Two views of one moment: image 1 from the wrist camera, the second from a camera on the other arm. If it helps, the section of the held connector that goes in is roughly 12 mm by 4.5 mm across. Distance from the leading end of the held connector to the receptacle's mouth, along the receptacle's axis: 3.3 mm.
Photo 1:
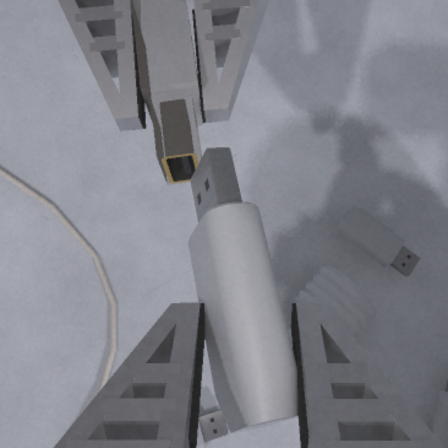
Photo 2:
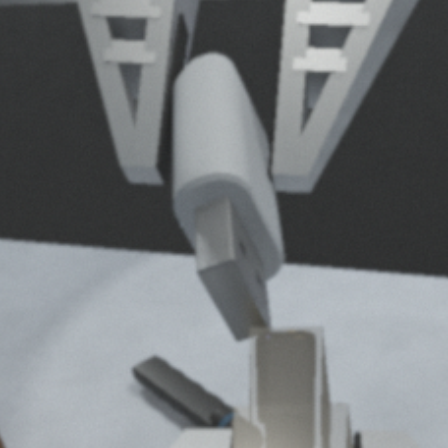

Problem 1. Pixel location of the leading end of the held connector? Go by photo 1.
[209, 163]
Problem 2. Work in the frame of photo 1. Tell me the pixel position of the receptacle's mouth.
[182, 168]
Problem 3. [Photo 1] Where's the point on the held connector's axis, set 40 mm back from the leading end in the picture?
[255, 388]
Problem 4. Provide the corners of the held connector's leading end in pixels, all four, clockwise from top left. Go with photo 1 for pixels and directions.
[206, 146], [230, 146], [212, 179], [189, 179]
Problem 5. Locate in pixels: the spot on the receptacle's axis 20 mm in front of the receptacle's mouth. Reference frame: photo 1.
[194, 267]
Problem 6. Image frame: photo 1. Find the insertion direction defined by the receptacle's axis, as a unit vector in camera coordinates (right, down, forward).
[-0.15, -0.93, 0.33]
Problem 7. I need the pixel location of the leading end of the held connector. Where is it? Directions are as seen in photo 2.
[235, 303]
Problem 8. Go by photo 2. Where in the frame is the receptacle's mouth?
[286, 379]
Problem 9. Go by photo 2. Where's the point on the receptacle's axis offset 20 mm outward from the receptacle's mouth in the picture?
[280, 276]
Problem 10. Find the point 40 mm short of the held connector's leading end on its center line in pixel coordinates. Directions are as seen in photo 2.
[221, 116]
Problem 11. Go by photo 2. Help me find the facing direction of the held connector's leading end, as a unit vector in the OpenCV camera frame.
[0.09, 0.62, -0.78]
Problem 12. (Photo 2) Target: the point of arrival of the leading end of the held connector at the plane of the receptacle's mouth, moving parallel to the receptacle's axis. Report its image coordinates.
[235, 322]
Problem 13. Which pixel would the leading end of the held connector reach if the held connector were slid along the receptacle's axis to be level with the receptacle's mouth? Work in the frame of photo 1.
[207, 147]
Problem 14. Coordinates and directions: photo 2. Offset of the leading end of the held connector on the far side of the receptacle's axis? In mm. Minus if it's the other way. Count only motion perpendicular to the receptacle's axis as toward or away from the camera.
-8.5
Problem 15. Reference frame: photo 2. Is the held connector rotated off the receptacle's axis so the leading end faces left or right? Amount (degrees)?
right, 3.3°
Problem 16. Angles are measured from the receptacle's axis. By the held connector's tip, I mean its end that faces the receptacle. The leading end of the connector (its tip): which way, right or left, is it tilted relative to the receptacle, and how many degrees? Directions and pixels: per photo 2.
Right, 3.3°
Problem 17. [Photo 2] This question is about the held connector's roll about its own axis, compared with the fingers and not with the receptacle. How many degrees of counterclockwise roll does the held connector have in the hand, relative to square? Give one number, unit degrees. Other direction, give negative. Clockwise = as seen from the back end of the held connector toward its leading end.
-19.4
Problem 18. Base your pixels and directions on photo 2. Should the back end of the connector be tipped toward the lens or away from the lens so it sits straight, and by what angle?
Away from the lens, 5.1°
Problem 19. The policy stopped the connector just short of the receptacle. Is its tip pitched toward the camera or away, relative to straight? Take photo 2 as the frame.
Its tip is pitched away from the camera.
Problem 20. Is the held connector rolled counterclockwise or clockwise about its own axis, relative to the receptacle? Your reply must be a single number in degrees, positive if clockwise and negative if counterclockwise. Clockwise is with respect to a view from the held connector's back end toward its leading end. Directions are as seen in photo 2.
20.4
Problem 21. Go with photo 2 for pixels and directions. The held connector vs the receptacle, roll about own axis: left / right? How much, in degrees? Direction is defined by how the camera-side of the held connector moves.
left, 20.4°
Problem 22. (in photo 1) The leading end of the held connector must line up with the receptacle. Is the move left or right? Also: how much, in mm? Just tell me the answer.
left, 5.2 mm
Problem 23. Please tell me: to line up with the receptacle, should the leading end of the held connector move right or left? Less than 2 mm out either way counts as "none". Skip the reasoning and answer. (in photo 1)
left
